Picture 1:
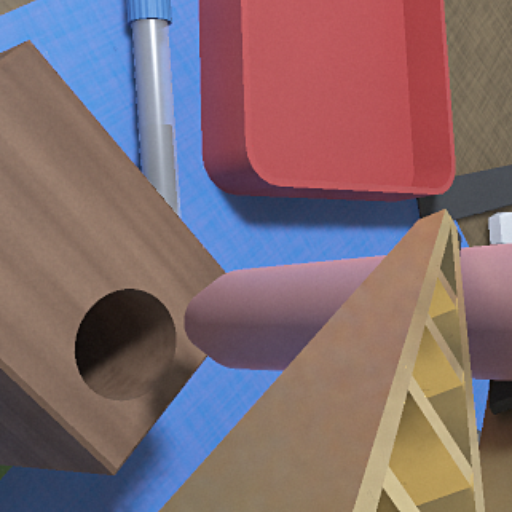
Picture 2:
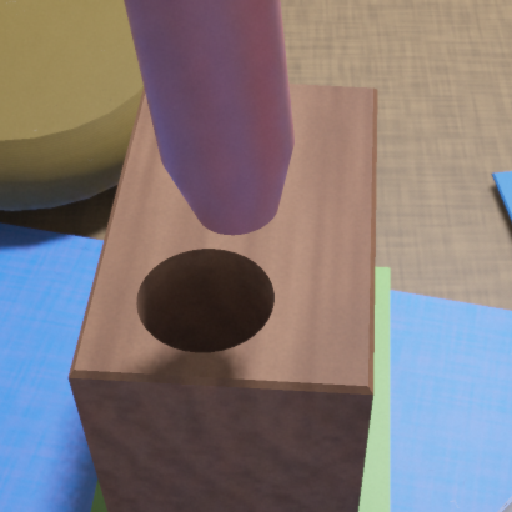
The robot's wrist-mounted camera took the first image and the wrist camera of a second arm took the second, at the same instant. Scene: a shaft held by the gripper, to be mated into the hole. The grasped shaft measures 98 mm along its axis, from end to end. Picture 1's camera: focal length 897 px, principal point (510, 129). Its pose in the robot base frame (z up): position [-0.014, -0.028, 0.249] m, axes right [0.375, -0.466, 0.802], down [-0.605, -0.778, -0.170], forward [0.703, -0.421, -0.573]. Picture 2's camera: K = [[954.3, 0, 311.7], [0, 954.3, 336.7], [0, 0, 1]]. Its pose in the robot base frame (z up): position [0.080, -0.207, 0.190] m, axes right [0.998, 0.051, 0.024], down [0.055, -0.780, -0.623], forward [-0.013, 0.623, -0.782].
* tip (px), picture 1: (212, 319)
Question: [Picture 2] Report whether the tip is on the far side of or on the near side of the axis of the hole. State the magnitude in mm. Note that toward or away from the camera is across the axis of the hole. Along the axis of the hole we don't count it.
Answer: near side, 2 mm
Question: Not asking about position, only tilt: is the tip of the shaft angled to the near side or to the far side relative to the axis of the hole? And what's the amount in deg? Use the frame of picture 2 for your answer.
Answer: near side, 4°
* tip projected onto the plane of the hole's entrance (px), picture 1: (149, 324)
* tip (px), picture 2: (237, 207)
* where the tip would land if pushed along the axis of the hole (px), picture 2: (242, 304)
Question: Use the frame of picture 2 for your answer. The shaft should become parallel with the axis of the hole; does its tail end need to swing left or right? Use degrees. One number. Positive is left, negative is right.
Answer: -5
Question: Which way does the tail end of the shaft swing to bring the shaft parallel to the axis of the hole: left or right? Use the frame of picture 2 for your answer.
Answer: right
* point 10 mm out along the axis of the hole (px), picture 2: (201, 256)
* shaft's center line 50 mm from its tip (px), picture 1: (369, 315)
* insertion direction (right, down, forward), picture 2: [-0.02, 0.62, 0.78]
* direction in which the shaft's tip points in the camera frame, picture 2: [0.07, 0.67, 0.74]
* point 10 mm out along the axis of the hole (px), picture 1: (155, 342)
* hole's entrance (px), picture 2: (205, 298)
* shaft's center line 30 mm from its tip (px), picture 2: (206, 20)
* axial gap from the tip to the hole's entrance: 22 mm
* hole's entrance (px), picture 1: (127, 343)
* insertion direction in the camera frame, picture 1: [-0.80, 0.17, 0.57]
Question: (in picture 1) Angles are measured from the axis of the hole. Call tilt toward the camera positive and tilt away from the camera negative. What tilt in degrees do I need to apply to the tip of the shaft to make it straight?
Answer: +6°
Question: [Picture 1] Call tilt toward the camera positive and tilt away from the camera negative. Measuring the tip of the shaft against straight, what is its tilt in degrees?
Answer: -6°
